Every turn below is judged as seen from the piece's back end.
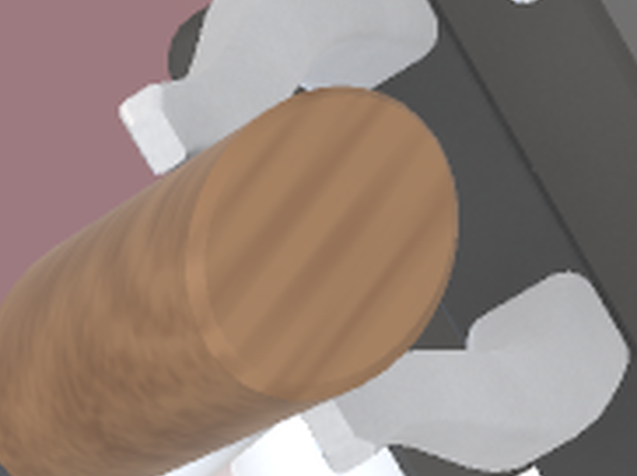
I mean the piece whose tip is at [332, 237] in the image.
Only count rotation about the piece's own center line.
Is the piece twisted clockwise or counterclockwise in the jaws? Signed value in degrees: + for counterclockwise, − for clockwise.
-19.1
